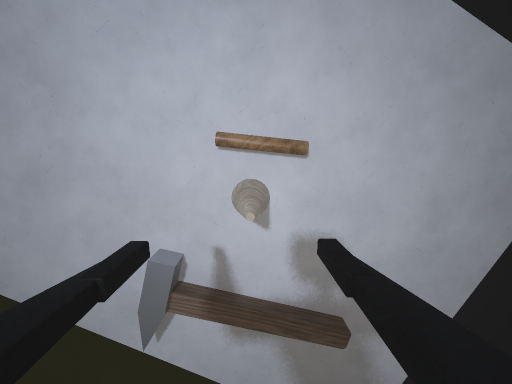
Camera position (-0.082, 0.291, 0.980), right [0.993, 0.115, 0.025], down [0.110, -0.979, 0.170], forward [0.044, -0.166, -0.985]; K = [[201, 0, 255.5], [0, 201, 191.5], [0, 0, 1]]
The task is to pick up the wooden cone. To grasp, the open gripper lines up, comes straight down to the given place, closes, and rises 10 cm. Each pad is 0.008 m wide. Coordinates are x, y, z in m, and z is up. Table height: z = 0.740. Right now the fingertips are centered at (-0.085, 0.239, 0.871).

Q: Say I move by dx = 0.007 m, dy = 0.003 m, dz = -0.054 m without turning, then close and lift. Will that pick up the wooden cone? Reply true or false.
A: true

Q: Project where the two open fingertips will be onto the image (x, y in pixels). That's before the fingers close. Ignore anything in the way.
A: (190, 217) and (304, 215)

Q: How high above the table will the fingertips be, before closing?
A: 0.076 m

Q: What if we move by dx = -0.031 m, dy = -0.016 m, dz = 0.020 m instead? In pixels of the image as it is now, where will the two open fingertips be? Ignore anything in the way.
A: (61, 293) and (262, 290)

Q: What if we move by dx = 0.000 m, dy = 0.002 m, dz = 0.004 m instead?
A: (146, 248) and (320, 246)
